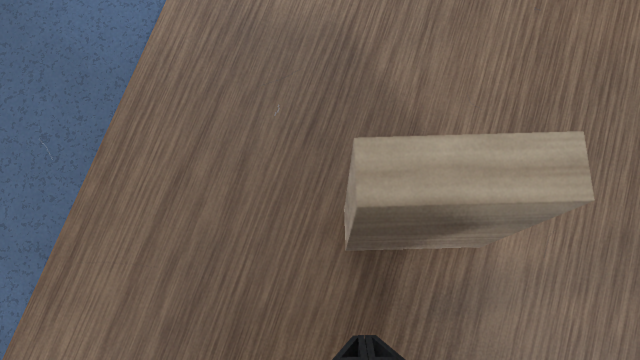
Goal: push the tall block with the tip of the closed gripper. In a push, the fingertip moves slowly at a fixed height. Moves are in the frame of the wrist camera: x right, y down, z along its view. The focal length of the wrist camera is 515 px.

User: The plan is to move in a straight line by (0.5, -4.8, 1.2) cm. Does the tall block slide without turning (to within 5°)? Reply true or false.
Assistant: false

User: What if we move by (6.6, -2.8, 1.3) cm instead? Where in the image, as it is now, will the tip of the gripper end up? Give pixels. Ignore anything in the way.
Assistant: (565, 245)
